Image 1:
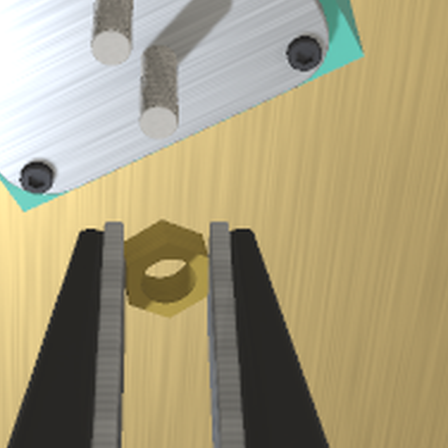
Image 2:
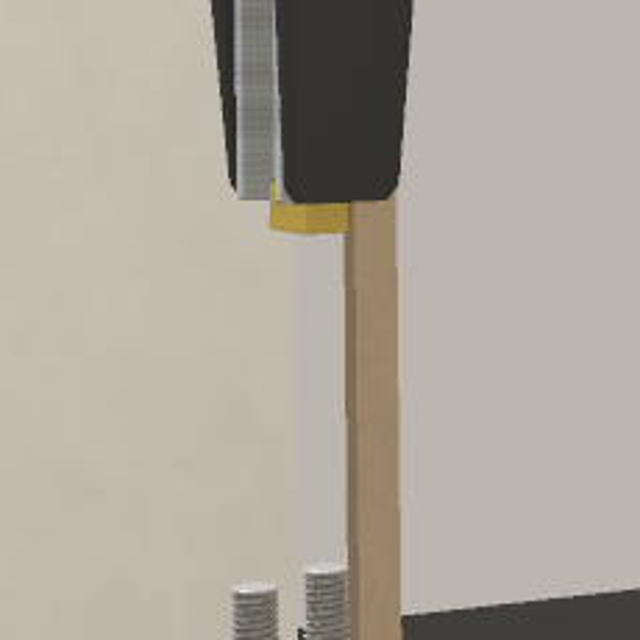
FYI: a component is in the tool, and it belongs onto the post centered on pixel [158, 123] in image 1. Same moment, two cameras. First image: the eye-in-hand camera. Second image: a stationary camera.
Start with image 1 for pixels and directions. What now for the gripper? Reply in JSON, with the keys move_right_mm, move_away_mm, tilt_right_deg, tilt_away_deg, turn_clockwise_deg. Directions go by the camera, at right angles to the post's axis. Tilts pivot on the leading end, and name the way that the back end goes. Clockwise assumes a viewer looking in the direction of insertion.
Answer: {"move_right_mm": -0.4, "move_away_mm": 7.6, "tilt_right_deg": -8, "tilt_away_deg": 0, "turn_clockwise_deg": 0}
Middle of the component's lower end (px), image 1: (162, 255)
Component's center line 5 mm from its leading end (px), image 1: (168, 281)
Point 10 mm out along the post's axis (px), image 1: (158, 159)
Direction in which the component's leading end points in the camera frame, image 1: [-0.19, -0.56, 0.81]
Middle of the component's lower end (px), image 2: (309, 226)
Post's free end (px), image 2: (254, 586)
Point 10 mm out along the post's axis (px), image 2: (253, 503)
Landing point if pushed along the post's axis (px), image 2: (313, 580)
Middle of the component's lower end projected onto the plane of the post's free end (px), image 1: (161, 78)
